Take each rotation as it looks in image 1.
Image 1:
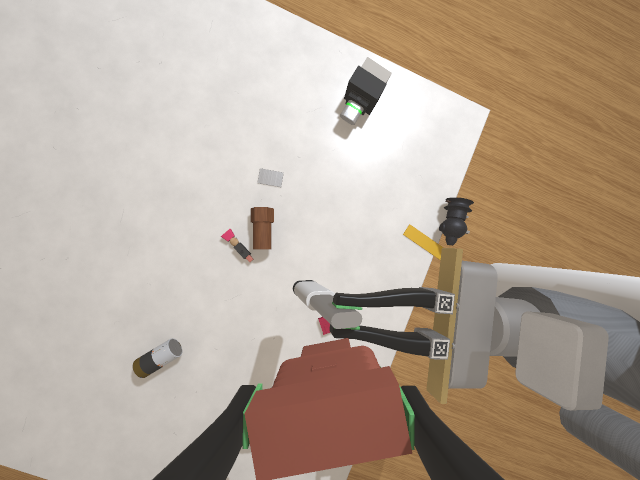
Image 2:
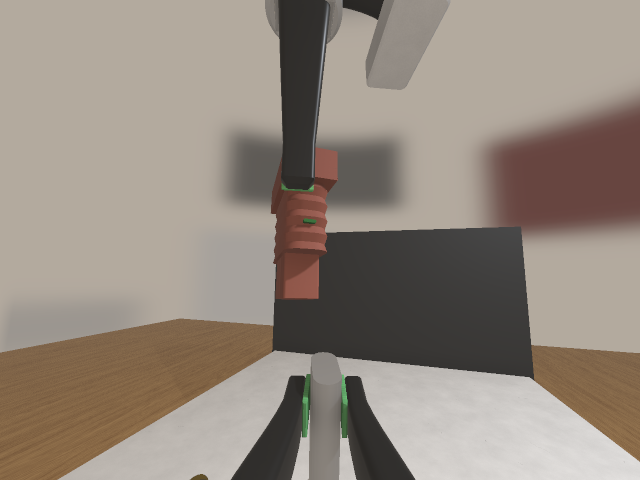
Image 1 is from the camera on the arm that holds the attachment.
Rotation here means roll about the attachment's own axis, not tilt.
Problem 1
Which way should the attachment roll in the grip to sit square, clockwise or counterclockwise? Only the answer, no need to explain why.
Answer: Clockwise
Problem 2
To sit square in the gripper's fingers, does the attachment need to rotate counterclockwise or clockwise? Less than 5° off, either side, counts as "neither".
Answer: Clockwise
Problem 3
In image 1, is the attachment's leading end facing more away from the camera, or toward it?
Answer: Away
